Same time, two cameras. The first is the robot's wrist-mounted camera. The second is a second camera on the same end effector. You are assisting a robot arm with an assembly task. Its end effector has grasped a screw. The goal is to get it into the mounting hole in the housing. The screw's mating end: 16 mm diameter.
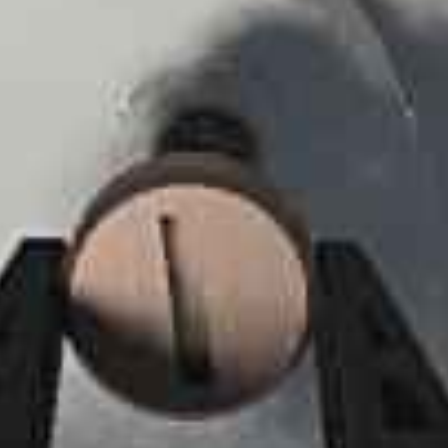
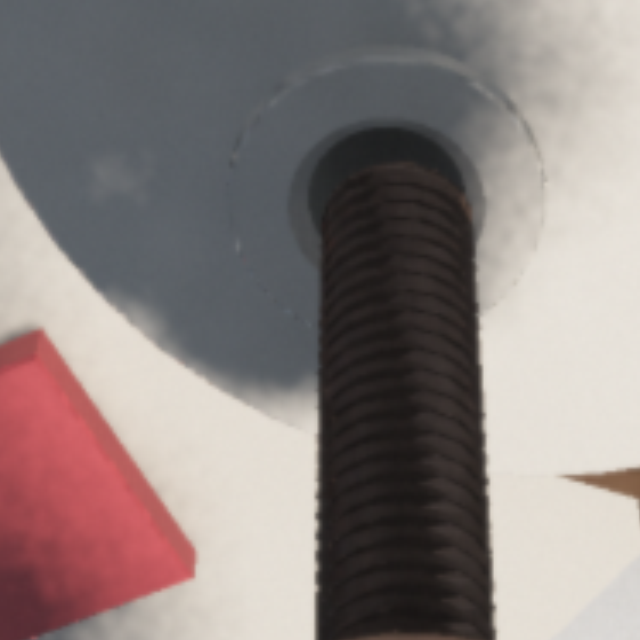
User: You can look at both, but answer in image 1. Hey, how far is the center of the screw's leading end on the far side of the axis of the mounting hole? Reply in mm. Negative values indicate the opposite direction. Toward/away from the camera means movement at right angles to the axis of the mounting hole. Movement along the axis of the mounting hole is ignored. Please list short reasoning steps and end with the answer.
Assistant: Image 1: tip at (201, 163), mounting hole at (207, 159)
Image 2: tip at (397, 221), mounting hole at (386, 209)
Let g be the gap along the axis, d the offset away from image 1's camera, and s the offset to the right in image 1
s ≈ -1.0 mm
In image 1 it looks 0.8 mm out along the axis: 0.36 g + 0.93 d + 0.01 s = 0.8
In image 2 it looks 1.1 mm out along the axis: 0.5 g - 0.87 d = 1.1
Solving: g = 2.2 mm, d = 0.0 mm
So: 0.0
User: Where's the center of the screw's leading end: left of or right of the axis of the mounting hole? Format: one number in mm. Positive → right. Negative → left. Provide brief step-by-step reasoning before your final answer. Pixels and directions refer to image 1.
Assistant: Tip at (201, 163), mounting hole at (207, 159)
Gap along the axis ≈ 2.2 mm
Pushed straight in, it lands at (201, 159)
Its miss has a component of 6.1 px left
Scale that way ≈ 5.84 px/mm
Offset = 6.1 / 5.84 = 1.0 mm
So: -1.0
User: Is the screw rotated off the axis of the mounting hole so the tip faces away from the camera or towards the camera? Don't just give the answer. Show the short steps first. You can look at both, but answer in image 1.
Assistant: If it were straight, the screw would be seen about 21° from end-on
It's seen about 12° from end-on
Its rear end leans 21 - 12 = 9° towards the camera, so its tip points away from the camera
So: away
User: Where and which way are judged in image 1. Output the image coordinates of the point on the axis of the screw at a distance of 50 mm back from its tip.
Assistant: (194, 240)
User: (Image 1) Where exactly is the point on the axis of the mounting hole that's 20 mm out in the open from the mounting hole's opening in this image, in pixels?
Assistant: (207, 205)
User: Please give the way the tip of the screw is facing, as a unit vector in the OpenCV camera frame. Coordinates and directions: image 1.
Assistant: [0.02, -0.27, 0.96]
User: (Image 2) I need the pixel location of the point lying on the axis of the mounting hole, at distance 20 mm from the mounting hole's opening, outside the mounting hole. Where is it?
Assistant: (386, 317)
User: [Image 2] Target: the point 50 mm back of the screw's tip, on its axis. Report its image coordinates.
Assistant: (404, 600)
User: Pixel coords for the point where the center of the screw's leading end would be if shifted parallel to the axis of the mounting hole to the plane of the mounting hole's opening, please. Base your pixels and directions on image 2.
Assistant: (397, 209)
